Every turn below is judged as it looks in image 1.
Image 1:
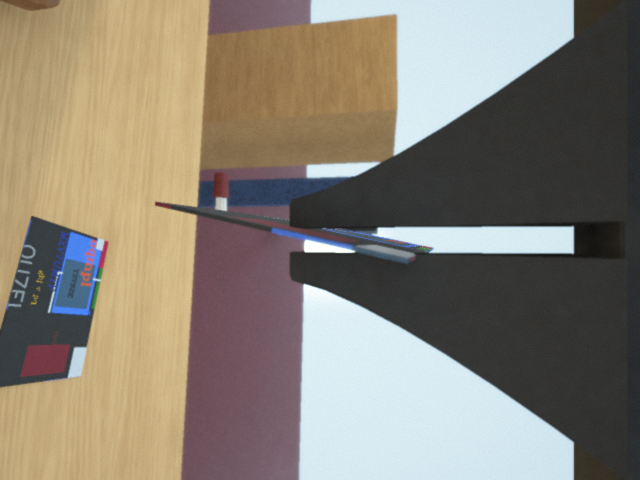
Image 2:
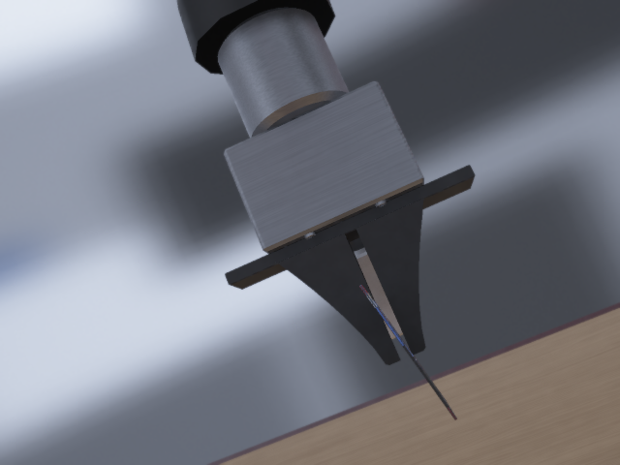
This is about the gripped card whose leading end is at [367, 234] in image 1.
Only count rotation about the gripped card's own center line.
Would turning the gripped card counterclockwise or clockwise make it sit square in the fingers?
counterclockwise
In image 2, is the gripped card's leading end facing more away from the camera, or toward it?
toward
